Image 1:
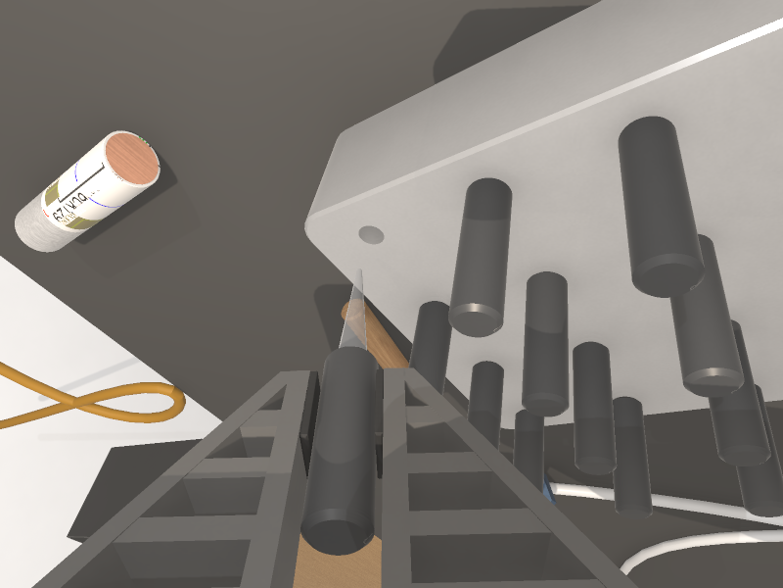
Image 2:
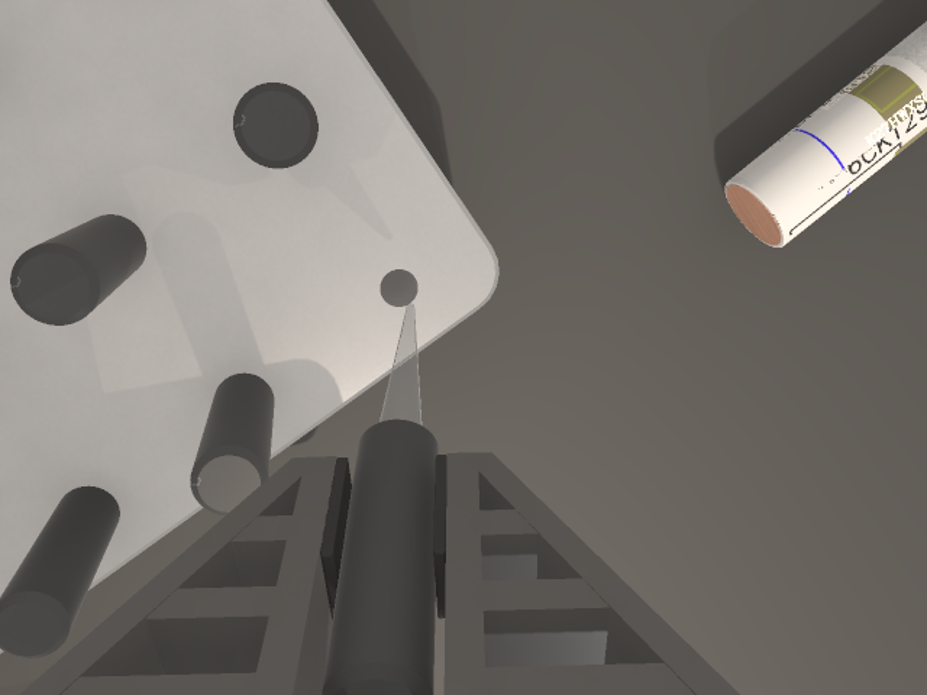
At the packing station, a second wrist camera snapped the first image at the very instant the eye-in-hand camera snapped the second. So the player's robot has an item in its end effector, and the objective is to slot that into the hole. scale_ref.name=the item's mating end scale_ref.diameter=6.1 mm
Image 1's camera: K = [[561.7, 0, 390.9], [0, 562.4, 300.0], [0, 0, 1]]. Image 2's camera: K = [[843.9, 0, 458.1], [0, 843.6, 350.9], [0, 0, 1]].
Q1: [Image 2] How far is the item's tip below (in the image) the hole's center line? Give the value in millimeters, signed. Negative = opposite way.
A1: +0.6
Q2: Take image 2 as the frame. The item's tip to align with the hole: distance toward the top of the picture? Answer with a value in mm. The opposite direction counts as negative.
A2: +0.6
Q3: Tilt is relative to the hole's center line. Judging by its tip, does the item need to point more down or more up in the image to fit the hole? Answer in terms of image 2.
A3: down
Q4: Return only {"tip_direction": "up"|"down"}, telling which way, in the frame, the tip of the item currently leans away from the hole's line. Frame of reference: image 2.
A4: {"tip_direction": "up"}
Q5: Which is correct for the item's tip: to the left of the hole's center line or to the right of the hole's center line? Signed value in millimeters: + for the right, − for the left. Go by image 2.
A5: +0.4
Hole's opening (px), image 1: (371, 235)
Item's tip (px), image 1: (359, 270)
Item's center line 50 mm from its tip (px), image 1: (346, 428)
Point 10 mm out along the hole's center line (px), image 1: (363, 265)
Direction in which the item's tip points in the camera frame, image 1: [0.00, -0.56, 0.83]
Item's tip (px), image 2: (410, 306)
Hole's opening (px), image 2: (399, 288)
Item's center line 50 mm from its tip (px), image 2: (390, 542)
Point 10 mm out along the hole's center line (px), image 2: (406, 299)
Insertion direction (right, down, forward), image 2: [-0.18, -0.26, 0.95]
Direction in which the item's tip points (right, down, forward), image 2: [0.00, -0.56, 0.83]
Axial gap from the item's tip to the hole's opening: 12.4 mm
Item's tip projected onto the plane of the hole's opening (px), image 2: (401, 291)
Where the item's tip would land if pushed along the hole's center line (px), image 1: (369, 233)
